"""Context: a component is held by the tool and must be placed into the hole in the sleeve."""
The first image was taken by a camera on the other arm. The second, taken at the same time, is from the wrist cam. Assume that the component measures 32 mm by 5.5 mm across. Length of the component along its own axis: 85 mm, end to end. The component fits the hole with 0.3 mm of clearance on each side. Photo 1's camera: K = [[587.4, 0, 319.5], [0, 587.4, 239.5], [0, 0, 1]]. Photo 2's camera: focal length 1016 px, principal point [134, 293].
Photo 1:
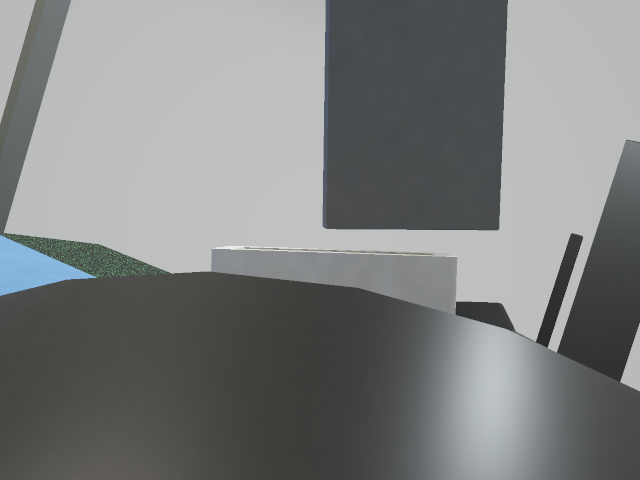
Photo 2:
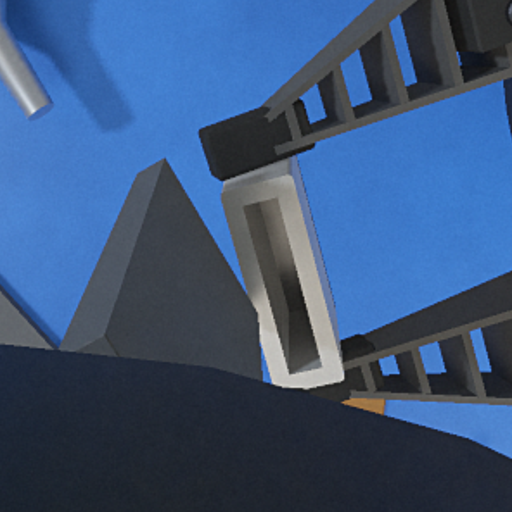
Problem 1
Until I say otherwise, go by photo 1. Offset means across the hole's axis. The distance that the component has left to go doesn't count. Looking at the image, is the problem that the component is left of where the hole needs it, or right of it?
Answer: It's right of it.
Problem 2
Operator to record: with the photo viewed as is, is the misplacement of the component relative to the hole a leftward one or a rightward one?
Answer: Rightward
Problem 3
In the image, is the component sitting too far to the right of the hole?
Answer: Yes
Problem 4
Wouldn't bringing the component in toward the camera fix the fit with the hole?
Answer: Yes
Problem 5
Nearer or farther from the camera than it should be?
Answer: farther
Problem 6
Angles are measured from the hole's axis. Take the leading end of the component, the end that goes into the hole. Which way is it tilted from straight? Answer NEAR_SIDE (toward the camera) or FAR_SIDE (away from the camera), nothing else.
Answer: FAR_SIDE
